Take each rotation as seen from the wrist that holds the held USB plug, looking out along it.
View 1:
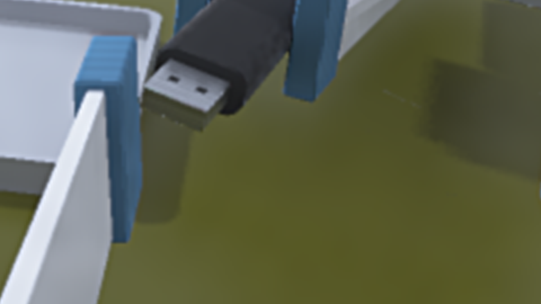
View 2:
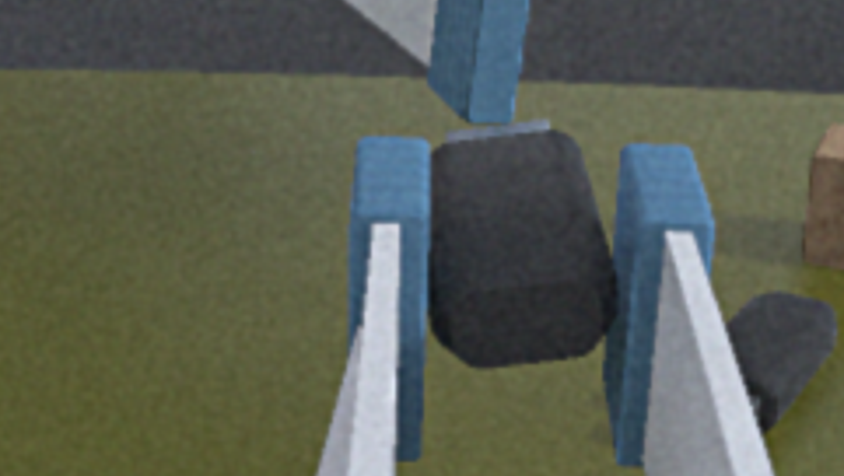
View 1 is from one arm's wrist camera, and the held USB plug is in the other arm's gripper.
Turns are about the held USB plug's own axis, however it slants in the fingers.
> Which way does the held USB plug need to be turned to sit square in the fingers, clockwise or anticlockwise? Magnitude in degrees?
Clockwise, 9°
